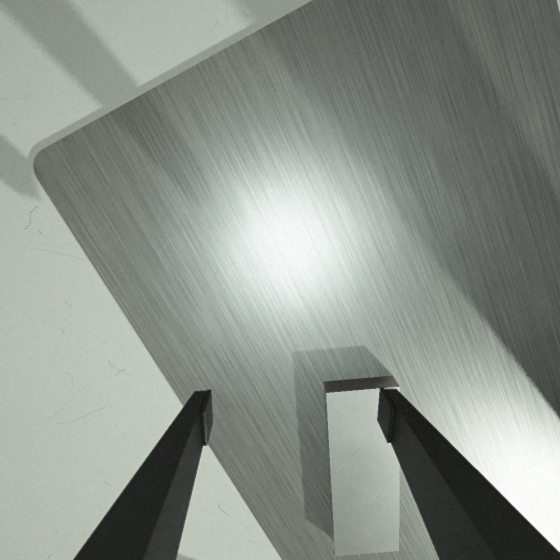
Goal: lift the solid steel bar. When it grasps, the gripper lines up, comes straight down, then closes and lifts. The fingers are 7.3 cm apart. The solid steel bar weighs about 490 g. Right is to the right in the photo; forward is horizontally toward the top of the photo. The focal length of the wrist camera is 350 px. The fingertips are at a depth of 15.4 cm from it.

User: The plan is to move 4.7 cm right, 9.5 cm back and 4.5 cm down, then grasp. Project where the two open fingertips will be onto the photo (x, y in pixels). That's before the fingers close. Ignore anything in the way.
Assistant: (305, 492) and (419, 490)

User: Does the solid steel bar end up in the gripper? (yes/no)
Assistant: yes
